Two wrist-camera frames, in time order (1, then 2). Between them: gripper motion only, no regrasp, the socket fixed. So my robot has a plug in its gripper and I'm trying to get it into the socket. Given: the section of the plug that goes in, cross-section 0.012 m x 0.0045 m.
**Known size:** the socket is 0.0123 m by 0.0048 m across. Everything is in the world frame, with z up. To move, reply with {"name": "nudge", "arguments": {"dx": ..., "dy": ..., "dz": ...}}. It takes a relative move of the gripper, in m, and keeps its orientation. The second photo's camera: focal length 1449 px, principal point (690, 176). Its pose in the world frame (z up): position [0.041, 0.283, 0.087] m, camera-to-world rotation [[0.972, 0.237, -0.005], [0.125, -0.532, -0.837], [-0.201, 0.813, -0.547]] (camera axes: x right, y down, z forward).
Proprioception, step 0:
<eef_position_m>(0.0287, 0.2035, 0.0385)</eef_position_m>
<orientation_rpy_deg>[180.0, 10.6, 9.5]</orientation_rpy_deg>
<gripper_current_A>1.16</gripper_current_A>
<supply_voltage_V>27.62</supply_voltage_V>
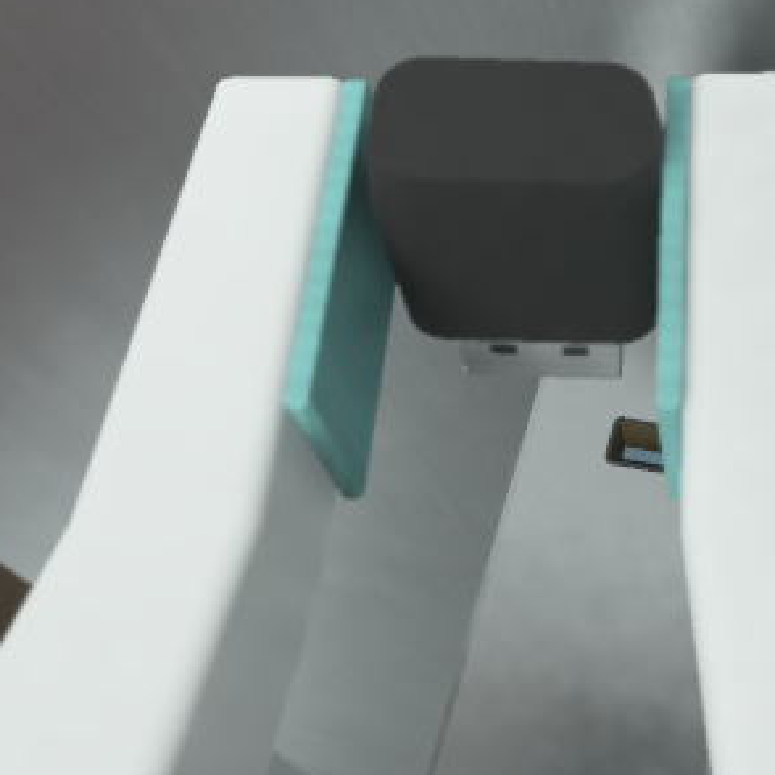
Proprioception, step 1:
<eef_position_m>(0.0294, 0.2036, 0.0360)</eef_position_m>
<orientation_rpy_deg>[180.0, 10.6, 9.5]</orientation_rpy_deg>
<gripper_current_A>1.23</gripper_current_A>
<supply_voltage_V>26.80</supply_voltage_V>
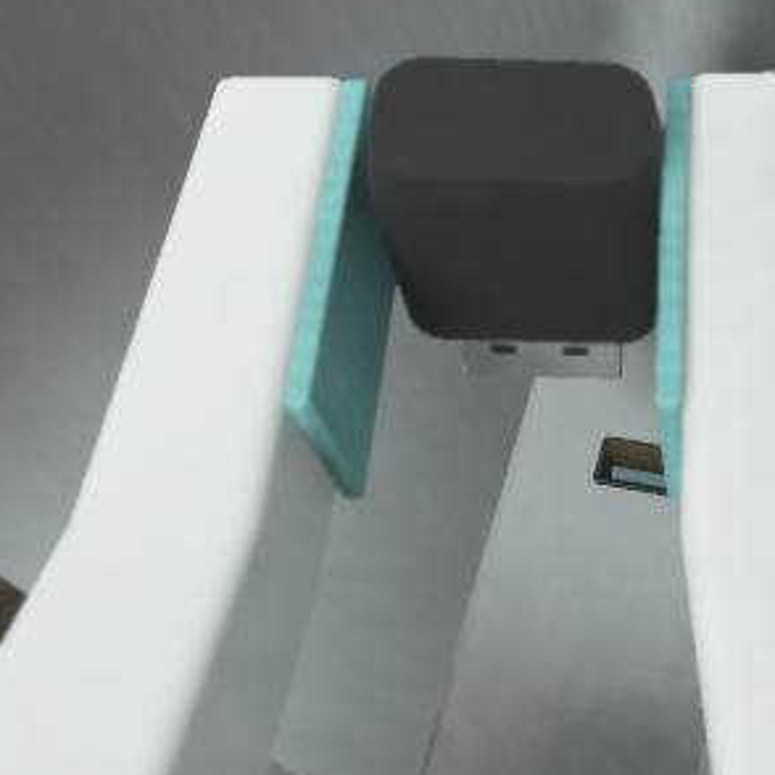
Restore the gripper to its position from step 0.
{"name": "nudge", "arguments": {"dx": -0.0007, "dy": -0.0001, "dz": 0.0025}}

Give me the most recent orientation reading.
[180.0, 10.6, 9.5]
